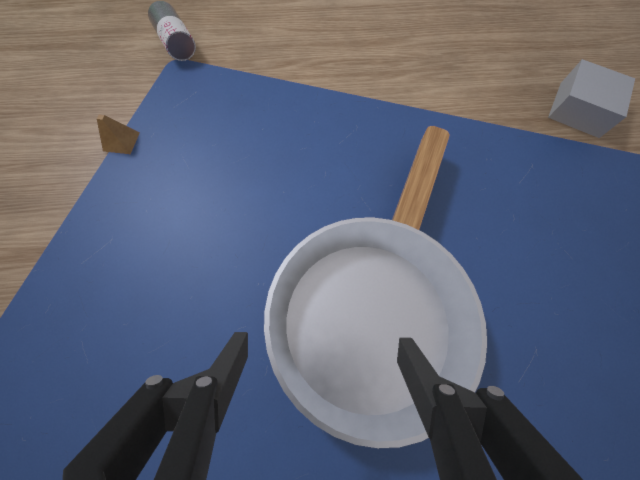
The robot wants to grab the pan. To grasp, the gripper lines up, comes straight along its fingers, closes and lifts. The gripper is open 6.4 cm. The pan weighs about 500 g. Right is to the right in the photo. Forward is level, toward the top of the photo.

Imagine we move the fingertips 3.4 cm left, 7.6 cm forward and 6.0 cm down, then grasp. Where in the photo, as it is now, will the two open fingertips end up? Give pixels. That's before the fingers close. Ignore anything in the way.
[225, 234] and [316, 238]

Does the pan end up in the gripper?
No.
